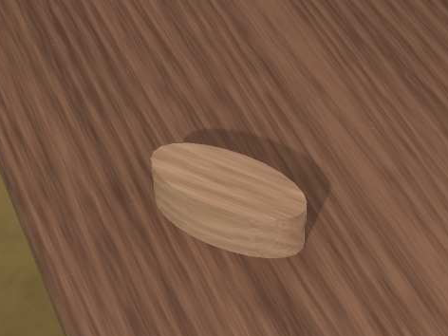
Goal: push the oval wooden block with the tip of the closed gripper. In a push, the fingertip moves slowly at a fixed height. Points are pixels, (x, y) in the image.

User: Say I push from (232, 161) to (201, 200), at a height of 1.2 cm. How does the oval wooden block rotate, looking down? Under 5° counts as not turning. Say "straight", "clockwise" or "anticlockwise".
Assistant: anticlockwise
